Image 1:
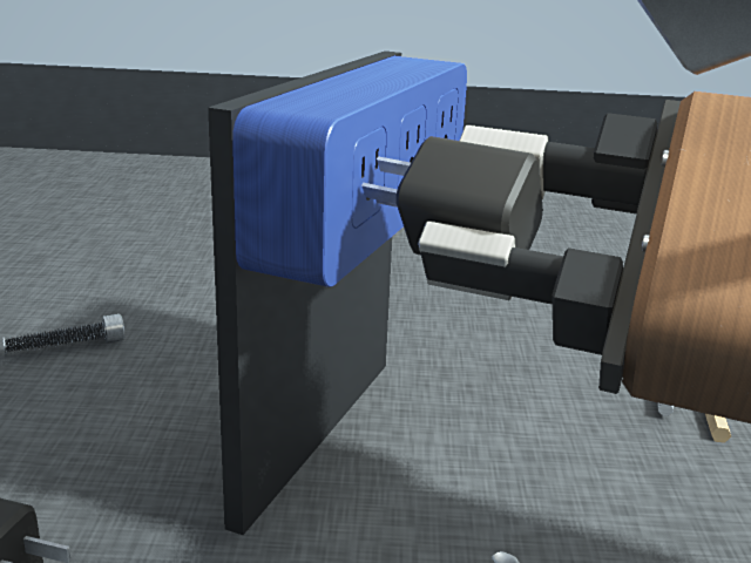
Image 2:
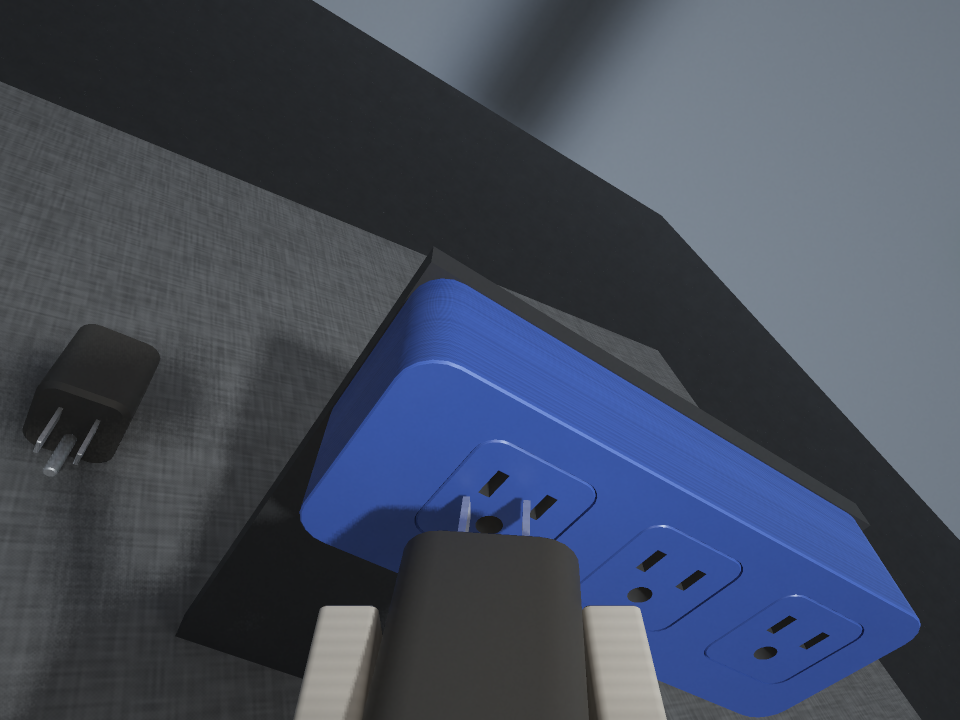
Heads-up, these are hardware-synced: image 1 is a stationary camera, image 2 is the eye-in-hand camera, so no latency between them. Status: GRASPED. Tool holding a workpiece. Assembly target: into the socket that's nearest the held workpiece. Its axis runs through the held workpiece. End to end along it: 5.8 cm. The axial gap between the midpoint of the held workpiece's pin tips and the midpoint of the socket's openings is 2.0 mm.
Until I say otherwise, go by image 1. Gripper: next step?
Swing the workpiece's back end 2° up in the image and 5° farther from the camera, pivoting on its tip. Roll it 34° clockwise, as seen from its back end. Move the workpiece 3 mm up in the image and 1 mm closer to the camera. Then guide it straight in.
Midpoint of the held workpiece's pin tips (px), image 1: (374, 186)
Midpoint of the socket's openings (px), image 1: (369, 176)
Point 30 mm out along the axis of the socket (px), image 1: (448, 189)
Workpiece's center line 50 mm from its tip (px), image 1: (504, 212)
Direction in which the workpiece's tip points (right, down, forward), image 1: [-0.89, -0.22, 0.41]
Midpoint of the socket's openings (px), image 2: (504, 510)
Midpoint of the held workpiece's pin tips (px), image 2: (496, 525)
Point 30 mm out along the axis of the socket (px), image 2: (509, 637)
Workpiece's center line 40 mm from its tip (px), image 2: (480, 706)
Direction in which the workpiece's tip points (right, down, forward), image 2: [0.08, -0.51, 0.86]
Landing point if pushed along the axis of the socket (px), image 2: (496, 518)
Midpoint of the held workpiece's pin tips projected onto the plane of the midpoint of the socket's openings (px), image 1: (369, 185)
